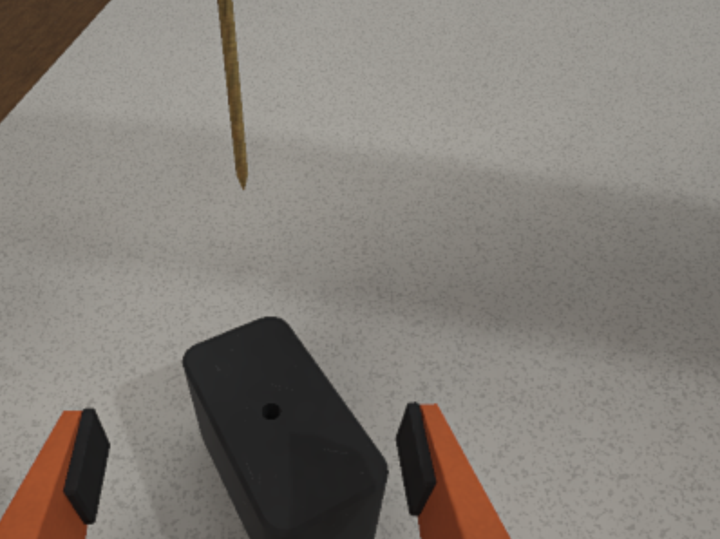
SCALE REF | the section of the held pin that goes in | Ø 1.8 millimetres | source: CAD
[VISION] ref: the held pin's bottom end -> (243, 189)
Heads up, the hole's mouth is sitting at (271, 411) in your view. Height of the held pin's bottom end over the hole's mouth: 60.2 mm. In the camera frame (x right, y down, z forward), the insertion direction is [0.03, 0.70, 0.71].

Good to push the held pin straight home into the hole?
No. Move the held pin 1 mm right. Then guide it straight in.
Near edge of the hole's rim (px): (271, 419)
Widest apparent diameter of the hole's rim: 20 px
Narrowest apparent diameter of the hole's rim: 17 px
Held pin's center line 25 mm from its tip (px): (226, 16)
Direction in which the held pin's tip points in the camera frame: [0.03, 0.70, 0.71]
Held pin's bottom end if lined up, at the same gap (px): (251, 191)
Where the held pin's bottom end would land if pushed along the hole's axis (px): (265, 409)
